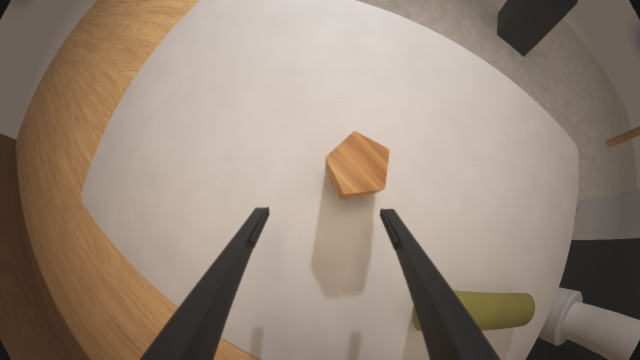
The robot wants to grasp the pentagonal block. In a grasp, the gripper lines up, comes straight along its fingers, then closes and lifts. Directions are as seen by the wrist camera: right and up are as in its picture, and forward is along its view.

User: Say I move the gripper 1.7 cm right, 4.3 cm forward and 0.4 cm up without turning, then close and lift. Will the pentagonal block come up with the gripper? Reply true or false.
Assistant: false

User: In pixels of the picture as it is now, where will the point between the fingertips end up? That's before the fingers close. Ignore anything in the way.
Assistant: [344, 199]
